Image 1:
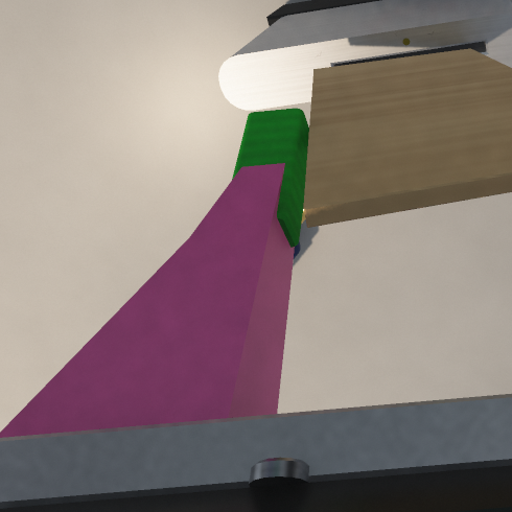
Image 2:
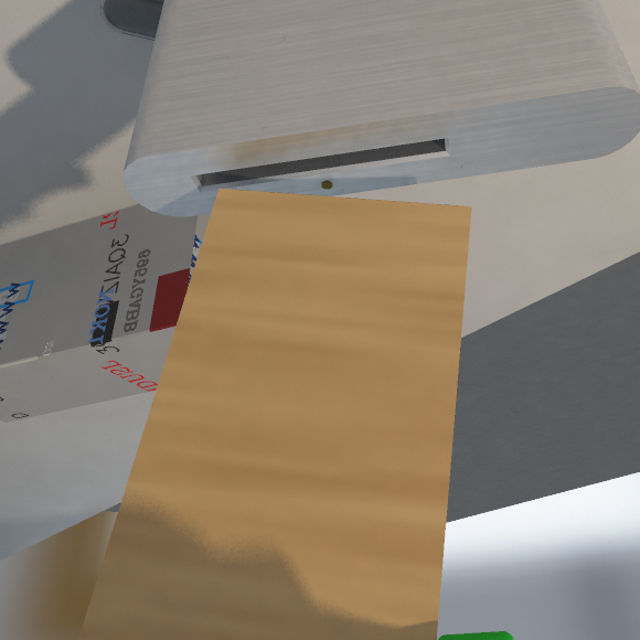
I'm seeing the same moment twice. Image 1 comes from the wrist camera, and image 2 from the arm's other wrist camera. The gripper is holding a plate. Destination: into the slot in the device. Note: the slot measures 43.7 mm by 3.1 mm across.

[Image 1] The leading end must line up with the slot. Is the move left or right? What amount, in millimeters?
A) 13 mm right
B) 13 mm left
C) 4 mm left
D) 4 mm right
D
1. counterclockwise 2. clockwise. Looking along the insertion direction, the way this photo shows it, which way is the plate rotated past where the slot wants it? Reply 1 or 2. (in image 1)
2
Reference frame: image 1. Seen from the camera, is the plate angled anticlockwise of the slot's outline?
No
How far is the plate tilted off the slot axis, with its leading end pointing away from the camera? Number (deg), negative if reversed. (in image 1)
10
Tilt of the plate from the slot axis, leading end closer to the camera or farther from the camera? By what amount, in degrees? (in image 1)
10 degrees farther
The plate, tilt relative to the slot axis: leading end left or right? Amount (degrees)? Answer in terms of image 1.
9 degrees left
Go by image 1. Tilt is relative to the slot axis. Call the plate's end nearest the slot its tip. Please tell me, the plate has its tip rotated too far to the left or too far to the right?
Too far to the left.
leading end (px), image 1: (394, 62)
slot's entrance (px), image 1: (409, 58)
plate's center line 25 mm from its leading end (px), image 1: (407, 78)
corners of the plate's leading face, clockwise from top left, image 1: (313, 69), (470, 48), (471, 56), (315, 77)
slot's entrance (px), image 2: (320, 165)
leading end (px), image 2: (343, 200)
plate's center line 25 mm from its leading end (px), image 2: (315, 342)
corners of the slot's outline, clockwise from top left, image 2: (195, 177), (445, 141), (446, 153), (202, 189)
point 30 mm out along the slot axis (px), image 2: (321, 319)
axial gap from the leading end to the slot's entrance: 7 mm
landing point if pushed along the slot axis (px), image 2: (342, 168)
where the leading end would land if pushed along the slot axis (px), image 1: (396, 55)
